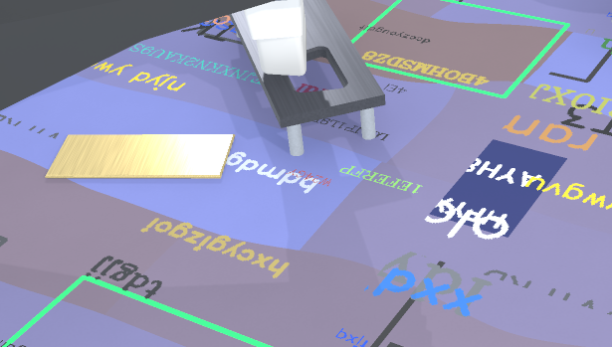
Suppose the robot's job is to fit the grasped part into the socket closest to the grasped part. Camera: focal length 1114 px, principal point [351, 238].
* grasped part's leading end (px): [284, 52]
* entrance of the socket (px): [312, 70]
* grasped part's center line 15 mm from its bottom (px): [279, 19]
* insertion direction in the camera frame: [0.08, 0.78, 0.62]
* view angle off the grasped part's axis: 51 degrees
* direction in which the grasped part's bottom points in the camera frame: [0.08, 0.66, 0.75]
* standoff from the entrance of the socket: 2.5 mm
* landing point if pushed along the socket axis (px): [285, 58]

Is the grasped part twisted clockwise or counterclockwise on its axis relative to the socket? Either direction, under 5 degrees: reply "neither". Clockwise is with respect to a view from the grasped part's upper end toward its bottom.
clockwise

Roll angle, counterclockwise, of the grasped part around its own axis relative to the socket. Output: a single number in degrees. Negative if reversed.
-16

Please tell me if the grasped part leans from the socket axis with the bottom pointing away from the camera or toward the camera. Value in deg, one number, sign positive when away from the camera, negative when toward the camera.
10

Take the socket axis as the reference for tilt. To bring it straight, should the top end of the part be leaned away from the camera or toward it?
Lean it 10 degrees away from the camera.

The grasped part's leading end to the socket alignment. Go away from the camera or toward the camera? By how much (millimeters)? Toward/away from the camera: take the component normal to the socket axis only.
toward, 11.4 mm

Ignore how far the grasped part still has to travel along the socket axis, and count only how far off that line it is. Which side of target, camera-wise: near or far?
Far.
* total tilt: 10 degrees
